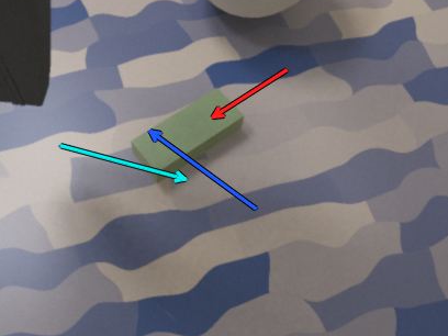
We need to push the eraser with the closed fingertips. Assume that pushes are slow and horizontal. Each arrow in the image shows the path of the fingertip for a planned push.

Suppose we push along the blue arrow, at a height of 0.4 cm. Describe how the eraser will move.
It slides, and turns clockwise by about 45° (seen from above).
